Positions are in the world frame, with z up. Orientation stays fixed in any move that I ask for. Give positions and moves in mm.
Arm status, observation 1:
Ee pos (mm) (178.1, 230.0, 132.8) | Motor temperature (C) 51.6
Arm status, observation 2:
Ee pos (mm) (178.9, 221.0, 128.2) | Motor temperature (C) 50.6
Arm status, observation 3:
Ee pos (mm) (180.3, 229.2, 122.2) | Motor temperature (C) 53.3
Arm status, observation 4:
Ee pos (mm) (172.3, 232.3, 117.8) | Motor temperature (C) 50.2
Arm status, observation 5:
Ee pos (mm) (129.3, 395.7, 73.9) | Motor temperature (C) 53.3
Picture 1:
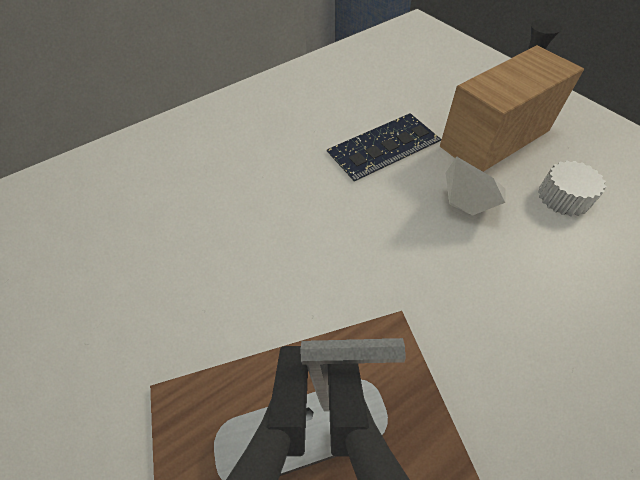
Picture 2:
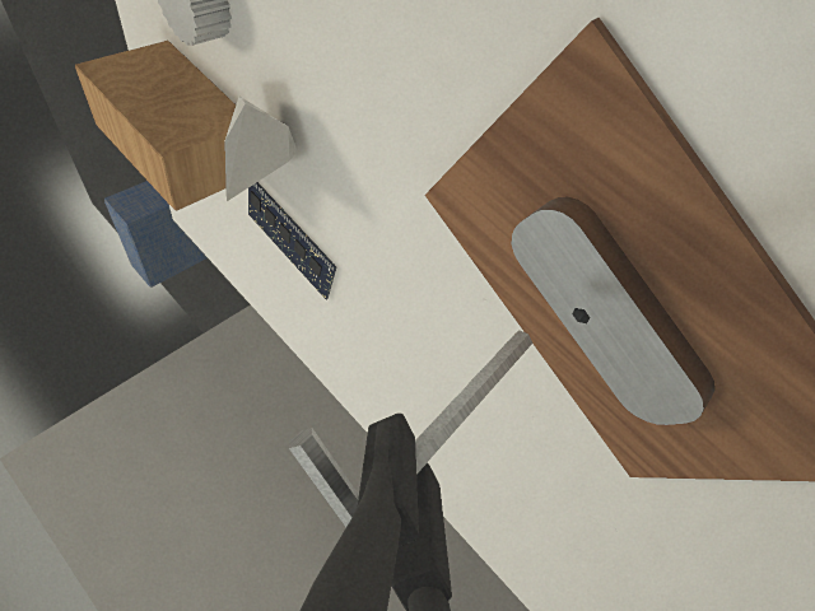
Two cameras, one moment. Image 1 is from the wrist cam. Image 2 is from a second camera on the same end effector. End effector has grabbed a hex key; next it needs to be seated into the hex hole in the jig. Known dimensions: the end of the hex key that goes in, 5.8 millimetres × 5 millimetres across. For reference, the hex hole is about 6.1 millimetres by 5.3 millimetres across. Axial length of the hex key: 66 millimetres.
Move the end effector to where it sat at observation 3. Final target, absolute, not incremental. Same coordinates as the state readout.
(180.3, 229.2, 122.2)
